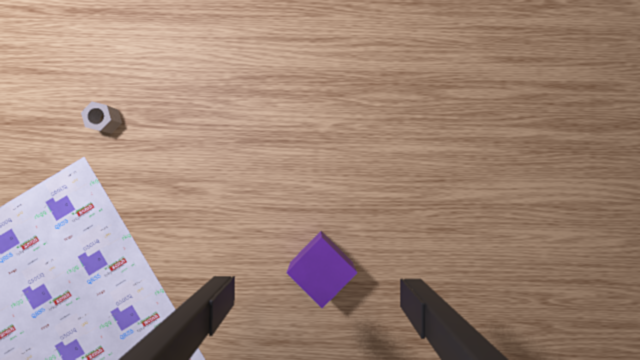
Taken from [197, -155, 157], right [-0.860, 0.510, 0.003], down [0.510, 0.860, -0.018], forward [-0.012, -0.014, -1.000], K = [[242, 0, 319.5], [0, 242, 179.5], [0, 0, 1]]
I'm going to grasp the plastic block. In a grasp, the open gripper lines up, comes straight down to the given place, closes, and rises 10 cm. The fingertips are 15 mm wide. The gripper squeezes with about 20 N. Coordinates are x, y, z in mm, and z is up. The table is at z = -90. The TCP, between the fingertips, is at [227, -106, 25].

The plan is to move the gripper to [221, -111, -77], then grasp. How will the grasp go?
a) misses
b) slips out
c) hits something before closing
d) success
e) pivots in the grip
b

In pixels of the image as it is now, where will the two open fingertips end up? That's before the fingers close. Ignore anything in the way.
[275, 235] and [367, 236]

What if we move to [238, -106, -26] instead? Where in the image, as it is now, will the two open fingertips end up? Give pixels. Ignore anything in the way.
[246, 267] and [365, 269]

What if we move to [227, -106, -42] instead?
[263, 254] and [372, 255]
